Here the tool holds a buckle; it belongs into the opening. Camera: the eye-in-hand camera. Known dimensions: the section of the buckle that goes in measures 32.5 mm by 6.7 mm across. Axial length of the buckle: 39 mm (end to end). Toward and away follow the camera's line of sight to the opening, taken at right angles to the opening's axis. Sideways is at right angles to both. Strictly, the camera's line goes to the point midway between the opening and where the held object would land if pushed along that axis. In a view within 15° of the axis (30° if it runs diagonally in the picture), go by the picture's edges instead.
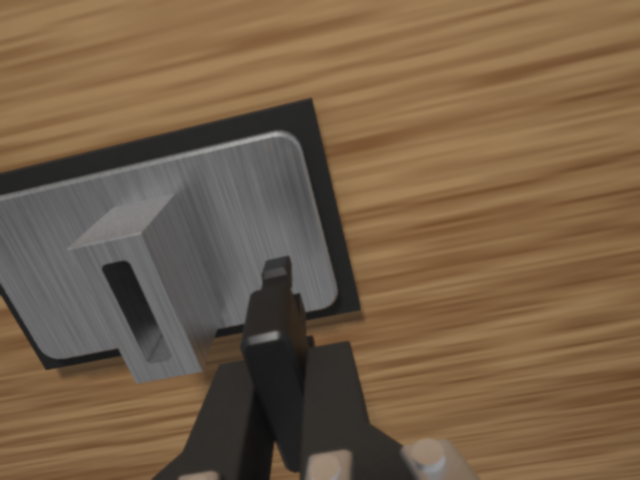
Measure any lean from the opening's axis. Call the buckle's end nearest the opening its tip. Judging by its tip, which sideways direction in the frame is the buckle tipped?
Left
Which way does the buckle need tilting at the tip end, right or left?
Right
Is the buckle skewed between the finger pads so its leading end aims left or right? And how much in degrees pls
2.7 deg left
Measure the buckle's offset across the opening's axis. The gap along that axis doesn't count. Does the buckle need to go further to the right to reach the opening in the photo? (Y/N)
N
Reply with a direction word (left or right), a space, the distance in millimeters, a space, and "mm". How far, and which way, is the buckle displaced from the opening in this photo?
right 37.9 mm
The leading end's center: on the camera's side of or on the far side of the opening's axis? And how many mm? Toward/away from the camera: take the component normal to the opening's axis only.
20.6 mm to the camera's side
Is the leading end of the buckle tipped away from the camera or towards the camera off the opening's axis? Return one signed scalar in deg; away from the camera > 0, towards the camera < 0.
1.4
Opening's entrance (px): (138, 314)
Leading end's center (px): (291, 304)
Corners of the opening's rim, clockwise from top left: (99, 265), (128, 259), (173, 359), (147, 364)
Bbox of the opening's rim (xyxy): [99, 259, 173, 364]
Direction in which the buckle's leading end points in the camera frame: [-0.04, -0.41, 0.91]
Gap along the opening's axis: 0.9 mm
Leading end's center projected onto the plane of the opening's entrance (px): (291, 302)
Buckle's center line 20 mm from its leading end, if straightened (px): (285, 350)
